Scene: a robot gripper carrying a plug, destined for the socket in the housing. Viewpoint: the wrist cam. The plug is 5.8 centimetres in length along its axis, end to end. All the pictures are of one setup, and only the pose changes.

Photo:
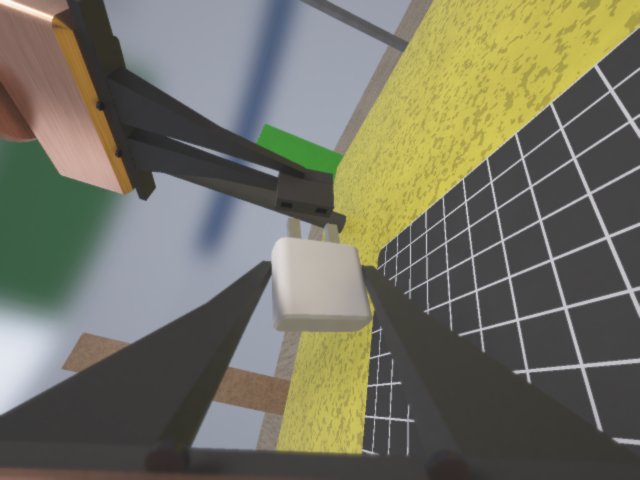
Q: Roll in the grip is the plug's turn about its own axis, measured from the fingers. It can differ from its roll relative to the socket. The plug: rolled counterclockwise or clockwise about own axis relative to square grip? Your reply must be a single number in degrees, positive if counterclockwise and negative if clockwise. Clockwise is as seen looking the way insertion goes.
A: -19.1
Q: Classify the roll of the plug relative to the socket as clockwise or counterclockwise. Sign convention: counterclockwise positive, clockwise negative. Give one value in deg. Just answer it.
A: -5.9
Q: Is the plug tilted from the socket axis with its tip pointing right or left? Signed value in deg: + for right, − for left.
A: -5.9
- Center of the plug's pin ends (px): (312, 222)
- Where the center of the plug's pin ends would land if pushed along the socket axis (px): (312, 198)

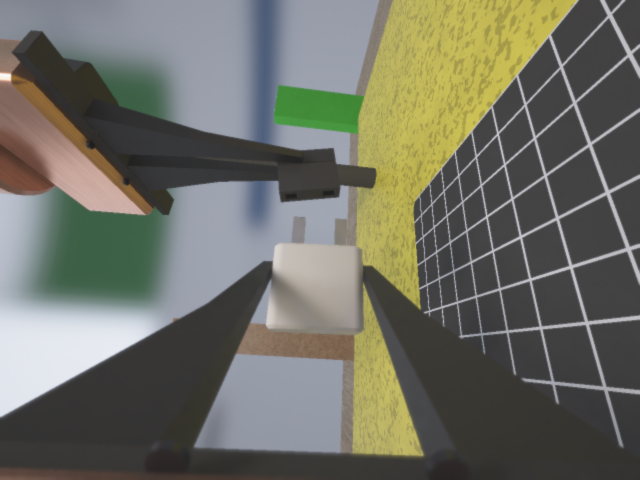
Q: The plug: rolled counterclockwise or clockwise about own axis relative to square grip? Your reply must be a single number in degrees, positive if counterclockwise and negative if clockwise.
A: 0.0
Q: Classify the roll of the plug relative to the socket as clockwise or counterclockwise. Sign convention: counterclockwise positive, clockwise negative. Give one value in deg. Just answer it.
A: 0.0
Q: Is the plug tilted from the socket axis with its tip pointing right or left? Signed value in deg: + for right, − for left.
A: 9.1
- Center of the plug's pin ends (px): (320, 219)
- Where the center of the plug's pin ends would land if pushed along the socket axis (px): (316, 188)

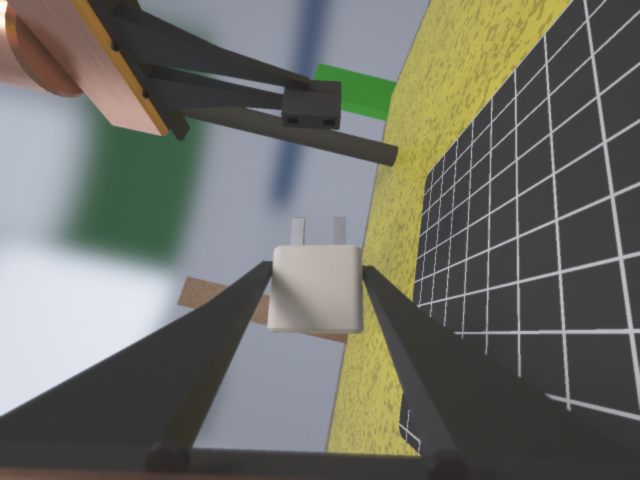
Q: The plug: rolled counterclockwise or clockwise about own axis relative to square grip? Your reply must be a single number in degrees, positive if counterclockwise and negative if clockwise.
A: 7.2
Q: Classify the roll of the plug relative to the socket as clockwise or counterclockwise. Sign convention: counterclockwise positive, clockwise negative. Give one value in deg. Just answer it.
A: 7.2
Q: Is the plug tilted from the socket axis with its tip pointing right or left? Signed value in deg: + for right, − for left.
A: -1.0
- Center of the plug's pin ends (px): (319, 218)
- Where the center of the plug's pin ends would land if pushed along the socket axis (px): (323, 127)

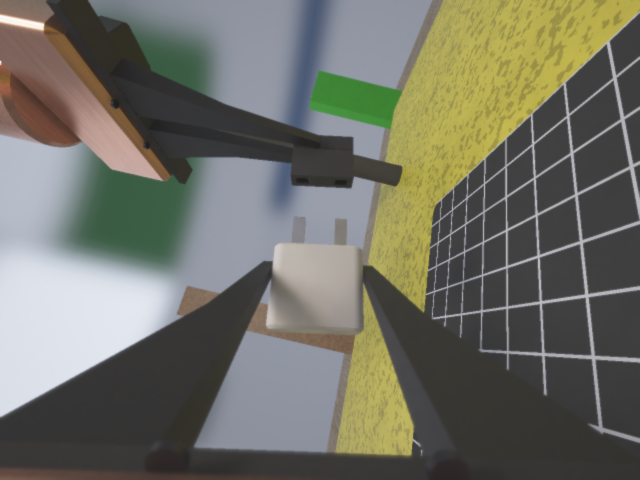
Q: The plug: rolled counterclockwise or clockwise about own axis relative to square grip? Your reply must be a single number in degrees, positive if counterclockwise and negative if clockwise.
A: 0.0
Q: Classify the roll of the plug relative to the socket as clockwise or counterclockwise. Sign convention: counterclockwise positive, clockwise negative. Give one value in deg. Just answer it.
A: 0.0
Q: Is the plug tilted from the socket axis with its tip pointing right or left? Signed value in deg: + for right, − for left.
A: 0.0
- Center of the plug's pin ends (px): (320, 219)
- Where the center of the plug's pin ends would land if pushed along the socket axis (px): (321, 181)

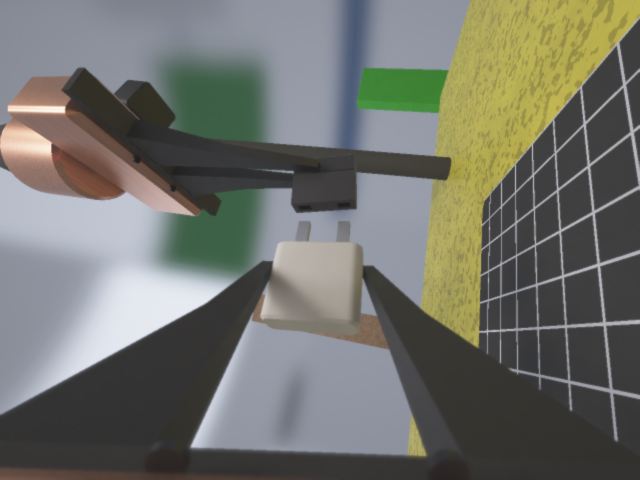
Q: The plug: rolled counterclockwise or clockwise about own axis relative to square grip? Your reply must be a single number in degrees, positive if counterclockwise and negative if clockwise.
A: 10.6
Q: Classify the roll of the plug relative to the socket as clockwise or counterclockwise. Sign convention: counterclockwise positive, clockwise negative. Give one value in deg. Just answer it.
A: -2.5
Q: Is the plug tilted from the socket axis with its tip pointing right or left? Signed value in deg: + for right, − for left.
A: 4.8
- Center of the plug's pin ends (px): (324, 222)
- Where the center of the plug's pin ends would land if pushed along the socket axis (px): (325, 209)
